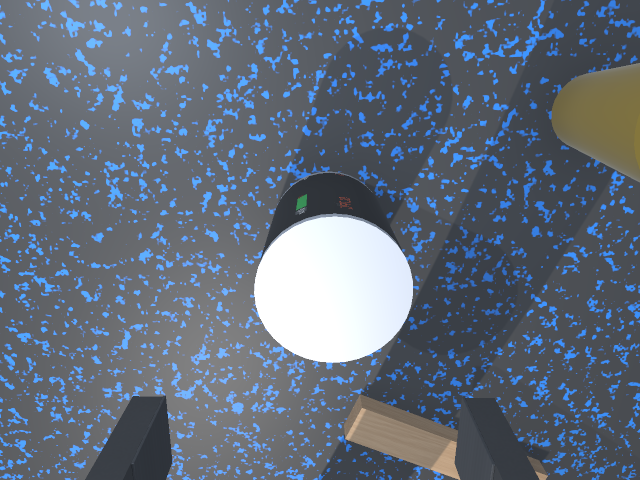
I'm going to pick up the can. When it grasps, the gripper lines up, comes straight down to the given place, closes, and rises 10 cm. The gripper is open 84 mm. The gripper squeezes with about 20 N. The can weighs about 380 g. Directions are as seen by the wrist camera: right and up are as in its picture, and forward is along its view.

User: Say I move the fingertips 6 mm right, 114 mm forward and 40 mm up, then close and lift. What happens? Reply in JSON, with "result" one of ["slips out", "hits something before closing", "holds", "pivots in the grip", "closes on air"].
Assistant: {"result": "holds"}

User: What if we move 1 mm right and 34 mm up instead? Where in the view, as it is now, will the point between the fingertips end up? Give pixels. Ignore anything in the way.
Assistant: [318, 312]

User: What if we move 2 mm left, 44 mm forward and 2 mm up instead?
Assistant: [310, 382]

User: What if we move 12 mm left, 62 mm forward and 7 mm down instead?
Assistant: [287, 390]

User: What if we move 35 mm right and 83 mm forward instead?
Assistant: [392, 361]

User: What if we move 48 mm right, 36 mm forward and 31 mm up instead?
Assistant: [446, 305]
